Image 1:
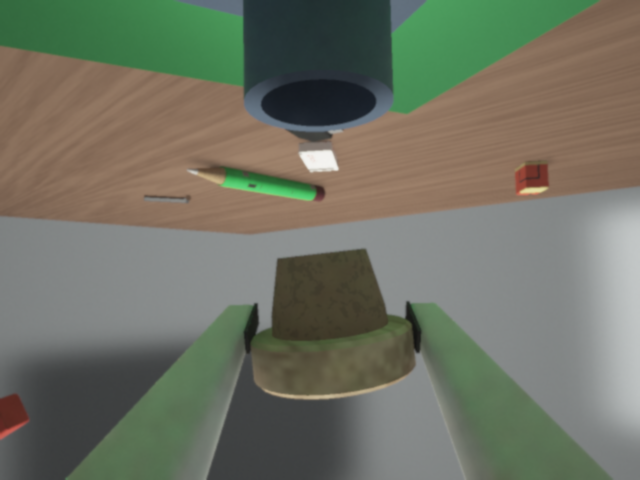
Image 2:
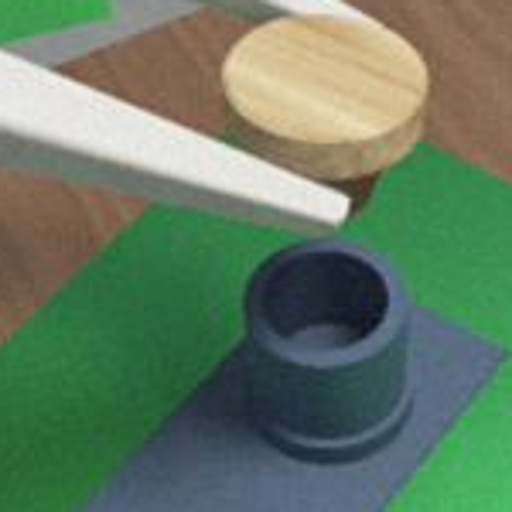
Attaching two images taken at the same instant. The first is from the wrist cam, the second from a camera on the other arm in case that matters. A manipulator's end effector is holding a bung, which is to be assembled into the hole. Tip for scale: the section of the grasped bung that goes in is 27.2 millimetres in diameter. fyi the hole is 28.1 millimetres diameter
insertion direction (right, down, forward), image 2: [0.04, 0.62, 0.78]
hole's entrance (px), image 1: [318, 106]
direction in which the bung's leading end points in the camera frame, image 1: [-0.11, -0.99, 0.01]
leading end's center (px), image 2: [319, 186]
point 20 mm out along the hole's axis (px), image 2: [322, 239]
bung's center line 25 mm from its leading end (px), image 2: [324, 85]
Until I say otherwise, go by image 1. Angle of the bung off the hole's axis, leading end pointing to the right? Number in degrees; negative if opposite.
-5
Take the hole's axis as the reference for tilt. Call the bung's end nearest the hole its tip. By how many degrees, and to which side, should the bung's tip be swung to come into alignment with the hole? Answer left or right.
5 degrees, right
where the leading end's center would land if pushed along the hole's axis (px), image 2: [325, 299]
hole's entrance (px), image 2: [325, 299]
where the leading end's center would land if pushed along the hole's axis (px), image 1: [318, 106]
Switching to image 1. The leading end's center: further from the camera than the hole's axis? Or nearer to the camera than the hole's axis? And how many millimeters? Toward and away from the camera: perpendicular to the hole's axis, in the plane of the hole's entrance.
0.0 mm
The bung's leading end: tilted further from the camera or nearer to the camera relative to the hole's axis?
nearer
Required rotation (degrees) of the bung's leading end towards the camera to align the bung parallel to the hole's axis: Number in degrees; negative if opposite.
-3
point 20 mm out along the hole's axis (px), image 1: [320, 187]
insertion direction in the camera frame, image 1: [-0.02, -1.00, 0.06]
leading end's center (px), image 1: [321, 253]
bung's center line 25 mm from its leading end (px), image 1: [333, 357]
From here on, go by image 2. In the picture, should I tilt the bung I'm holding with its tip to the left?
No
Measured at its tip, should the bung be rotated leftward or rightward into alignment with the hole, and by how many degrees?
Rightward, 4°
